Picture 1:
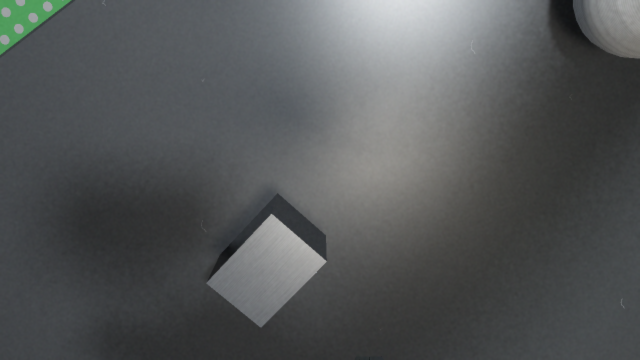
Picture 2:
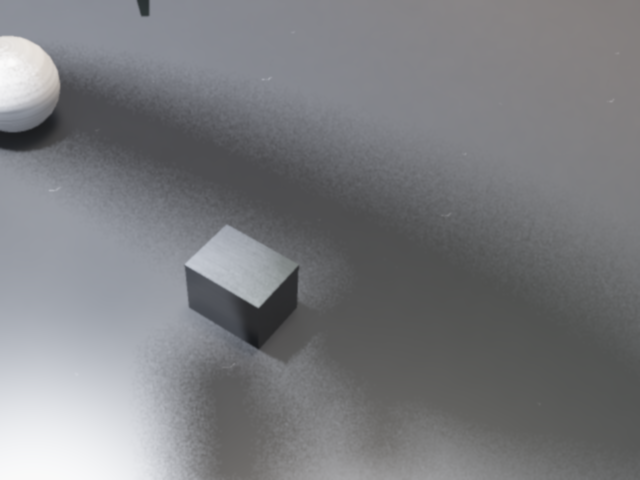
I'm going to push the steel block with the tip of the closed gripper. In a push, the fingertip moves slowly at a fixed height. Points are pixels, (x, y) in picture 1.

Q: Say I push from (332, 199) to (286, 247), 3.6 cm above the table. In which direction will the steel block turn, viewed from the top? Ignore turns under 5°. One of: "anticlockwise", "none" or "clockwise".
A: none
